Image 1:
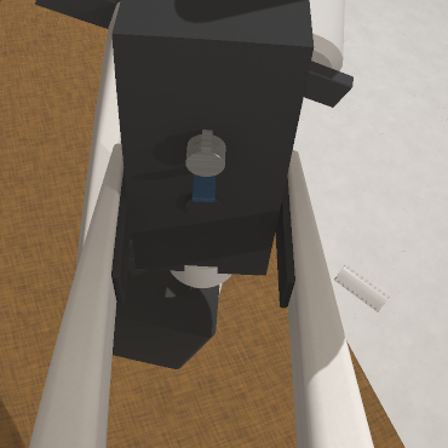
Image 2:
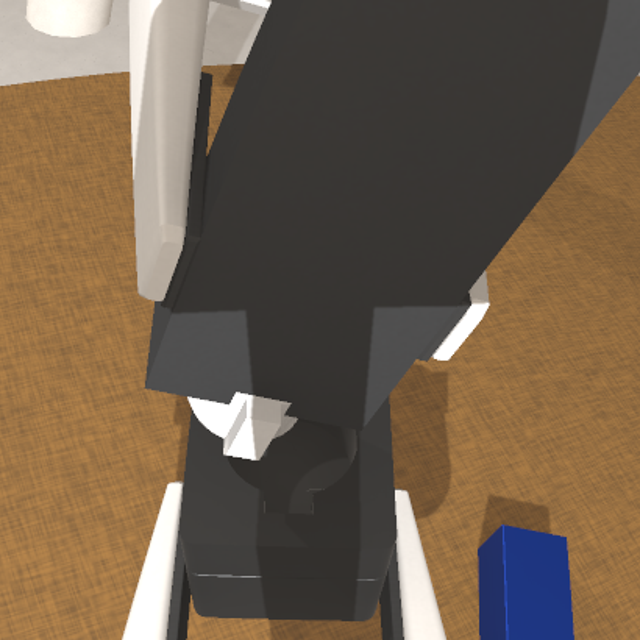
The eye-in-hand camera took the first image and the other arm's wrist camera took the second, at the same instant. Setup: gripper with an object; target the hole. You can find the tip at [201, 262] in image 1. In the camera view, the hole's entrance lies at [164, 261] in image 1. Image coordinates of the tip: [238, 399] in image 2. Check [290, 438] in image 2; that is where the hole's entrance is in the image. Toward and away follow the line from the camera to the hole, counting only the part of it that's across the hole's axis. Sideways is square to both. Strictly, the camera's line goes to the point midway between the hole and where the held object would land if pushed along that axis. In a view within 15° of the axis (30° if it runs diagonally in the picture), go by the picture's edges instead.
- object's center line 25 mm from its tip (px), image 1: [204, 206]
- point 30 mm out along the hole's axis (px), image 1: [202, 202]
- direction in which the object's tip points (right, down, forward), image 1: [-0.12, 0.66, 0.74]
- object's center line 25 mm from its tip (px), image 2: [296, 289]
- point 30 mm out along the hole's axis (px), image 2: [298, 304]
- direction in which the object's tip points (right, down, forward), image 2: [-0.42, 0.50, 0.76]
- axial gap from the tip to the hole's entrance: 0.0074 m
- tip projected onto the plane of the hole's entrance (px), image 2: [238, 428]
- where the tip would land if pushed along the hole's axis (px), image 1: [192, 274]
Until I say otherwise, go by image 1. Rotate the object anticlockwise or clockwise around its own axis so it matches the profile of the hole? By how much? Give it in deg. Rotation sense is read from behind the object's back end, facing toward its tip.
3° clockwise
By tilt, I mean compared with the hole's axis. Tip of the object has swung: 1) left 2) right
2
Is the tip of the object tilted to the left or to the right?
The tip is tilted to the right.
